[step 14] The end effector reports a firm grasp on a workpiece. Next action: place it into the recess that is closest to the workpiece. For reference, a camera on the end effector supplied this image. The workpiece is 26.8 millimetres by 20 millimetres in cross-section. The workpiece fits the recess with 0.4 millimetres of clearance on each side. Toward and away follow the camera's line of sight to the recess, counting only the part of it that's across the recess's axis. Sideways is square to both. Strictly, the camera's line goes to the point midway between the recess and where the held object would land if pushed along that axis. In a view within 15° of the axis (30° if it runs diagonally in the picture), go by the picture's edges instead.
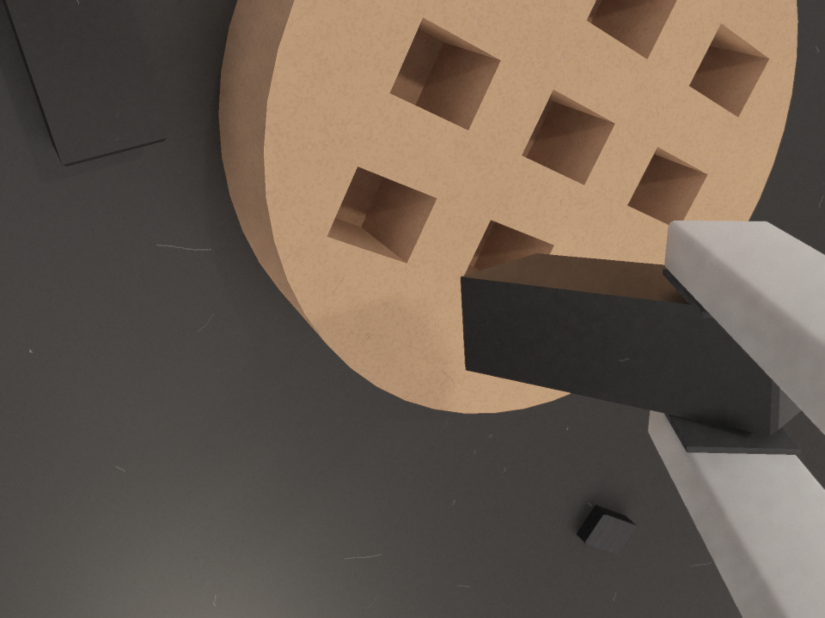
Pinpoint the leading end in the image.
(499, 309)

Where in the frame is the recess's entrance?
(383, 217)

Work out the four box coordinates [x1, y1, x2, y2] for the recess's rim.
[326, 166, 437, 263]

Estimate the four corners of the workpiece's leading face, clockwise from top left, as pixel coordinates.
(460, 279), (531, 257), (533, 335), (464, 364)

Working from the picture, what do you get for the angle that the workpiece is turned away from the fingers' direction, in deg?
50

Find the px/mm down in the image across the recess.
3.6

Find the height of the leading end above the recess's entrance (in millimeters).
64.5

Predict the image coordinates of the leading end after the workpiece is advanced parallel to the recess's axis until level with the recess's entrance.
(374, 215)

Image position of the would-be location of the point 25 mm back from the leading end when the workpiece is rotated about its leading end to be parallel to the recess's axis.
(568, 360)

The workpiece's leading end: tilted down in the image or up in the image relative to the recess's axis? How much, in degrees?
22 degrees down

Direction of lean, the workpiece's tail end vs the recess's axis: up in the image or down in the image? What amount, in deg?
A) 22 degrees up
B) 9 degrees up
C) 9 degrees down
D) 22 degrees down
A

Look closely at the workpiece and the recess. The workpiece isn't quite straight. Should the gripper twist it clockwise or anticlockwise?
clockwise

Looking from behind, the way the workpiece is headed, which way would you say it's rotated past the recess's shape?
Counterclockwise.

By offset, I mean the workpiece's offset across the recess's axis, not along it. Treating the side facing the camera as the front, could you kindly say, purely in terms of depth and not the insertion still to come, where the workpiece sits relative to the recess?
In front of it

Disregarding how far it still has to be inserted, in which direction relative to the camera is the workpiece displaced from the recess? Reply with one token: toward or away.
toward

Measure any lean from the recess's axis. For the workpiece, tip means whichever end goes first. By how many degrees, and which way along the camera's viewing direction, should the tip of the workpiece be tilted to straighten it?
8° away from the camera

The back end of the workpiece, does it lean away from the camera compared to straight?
Yes

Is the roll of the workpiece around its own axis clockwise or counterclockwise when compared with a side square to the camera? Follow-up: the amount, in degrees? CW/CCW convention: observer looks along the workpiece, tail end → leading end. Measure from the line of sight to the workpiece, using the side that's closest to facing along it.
18 degrees counterclockwise
